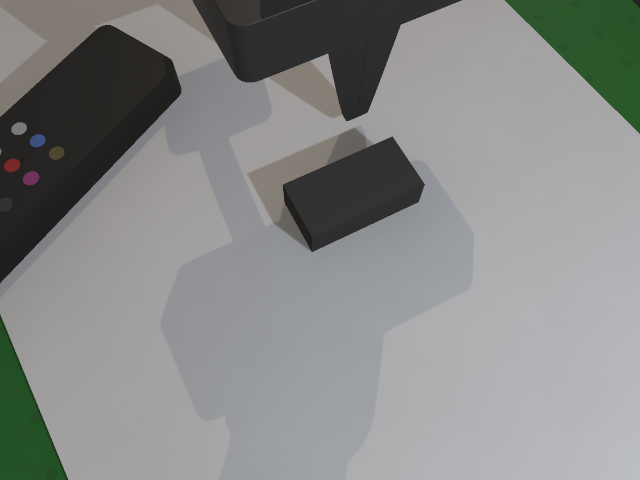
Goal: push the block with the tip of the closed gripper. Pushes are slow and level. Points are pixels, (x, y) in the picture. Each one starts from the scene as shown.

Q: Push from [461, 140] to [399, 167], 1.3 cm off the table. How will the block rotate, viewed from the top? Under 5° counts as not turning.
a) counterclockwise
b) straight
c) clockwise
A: b

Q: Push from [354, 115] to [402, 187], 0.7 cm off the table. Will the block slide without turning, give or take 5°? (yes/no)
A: no

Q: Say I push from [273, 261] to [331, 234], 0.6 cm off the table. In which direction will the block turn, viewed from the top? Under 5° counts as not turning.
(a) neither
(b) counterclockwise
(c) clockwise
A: b

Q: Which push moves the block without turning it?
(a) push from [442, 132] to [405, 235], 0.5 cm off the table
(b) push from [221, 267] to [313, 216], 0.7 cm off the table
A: (b)

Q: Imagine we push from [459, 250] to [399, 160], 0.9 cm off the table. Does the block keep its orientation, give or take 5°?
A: No

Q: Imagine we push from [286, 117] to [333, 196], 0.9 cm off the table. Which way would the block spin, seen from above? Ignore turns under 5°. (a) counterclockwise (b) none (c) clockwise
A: a
